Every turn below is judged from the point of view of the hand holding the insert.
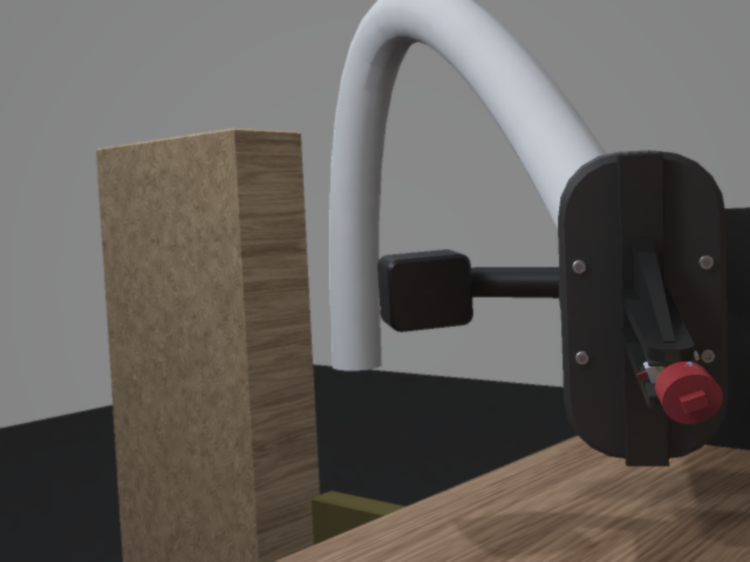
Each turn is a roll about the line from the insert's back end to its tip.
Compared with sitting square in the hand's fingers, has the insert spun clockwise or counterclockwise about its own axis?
clockwise
